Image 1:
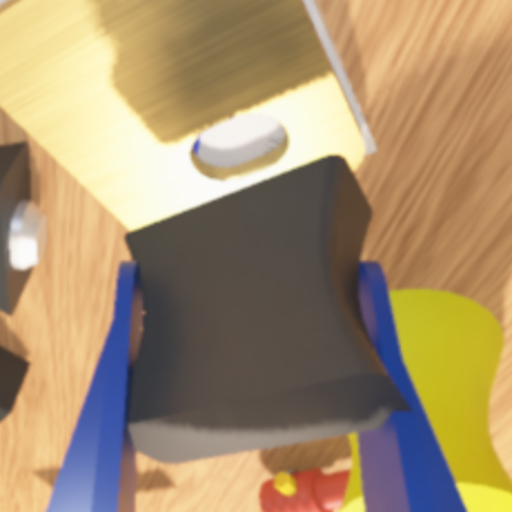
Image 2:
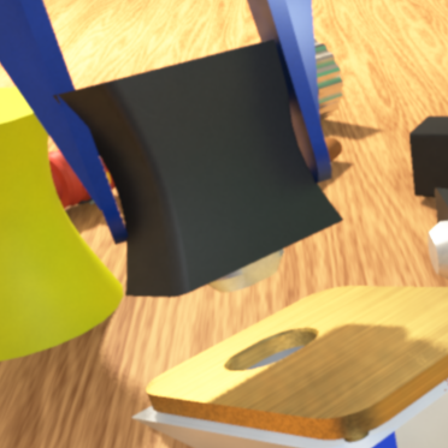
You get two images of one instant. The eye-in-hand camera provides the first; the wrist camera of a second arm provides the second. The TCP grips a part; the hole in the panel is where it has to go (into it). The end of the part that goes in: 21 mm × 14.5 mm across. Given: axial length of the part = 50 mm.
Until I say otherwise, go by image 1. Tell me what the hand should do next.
It's lined up and straight, so push it straight in.

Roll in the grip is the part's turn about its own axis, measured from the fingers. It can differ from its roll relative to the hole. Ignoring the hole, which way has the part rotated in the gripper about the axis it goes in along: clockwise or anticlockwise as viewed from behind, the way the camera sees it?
anticlockwise

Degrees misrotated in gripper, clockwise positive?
-29.9°
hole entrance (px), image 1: [238, 150]
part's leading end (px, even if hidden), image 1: [243, 205]
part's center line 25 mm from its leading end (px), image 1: [248, 301]
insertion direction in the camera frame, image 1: [0.00, -0.83, 0.56]
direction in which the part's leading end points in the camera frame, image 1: [0.00, -0.83, 0.56]
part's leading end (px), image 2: [248, 280]
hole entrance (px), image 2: [272, 348]
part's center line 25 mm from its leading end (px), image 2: [214, 176]
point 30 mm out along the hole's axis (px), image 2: [232, 229]
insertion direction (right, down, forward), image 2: [0.24, 0.92, 0.30]
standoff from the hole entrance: 17.6 mm
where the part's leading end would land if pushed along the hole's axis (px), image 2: [270, 349]
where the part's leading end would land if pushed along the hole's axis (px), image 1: [240, 149]

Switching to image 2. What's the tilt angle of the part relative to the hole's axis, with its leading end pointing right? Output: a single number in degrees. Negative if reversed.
-0.2
